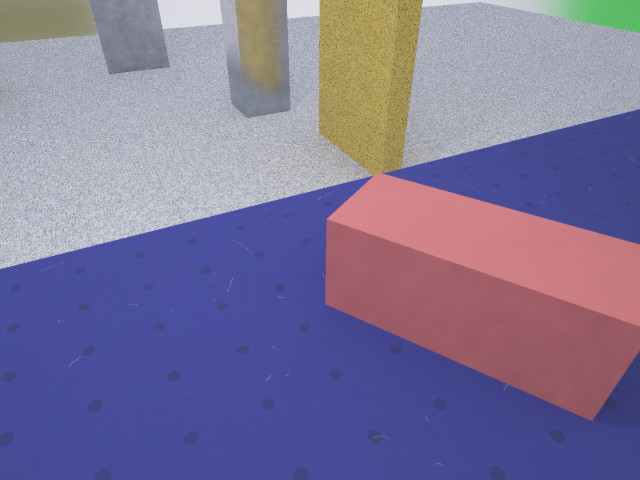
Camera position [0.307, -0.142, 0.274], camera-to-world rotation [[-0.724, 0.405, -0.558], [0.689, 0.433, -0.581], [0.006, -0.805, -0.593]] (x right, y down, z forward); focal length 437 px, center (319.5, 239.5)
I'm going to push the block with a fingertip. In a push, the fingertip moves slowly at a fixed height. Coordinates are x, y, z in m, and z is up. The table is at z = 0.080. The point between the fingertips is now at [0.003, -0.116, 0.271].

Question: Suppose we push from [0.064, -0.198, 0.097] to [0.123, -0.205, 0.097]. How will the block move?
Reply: It slides, and turns clockwise by about 25° (seen from above).
